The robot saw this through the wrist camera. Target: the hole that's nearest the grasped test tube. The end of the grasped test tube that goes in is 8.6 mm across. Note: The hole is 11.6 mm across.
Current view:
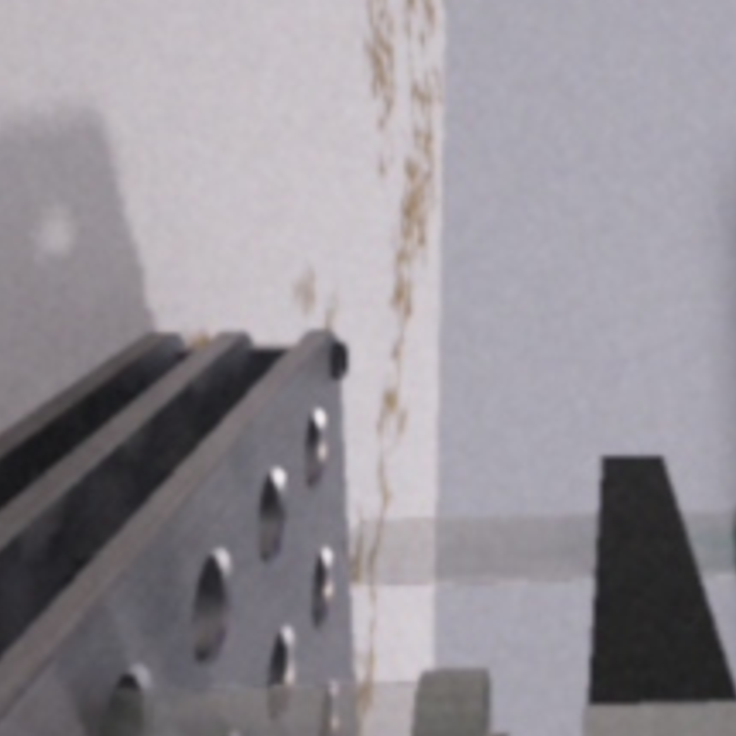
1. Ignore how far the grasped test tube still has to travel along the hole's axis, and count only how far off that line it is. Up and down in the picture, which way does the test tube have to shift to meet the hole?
Up

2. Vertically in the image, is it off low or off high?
Low

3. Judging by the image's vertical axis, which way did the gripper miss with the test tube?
Down
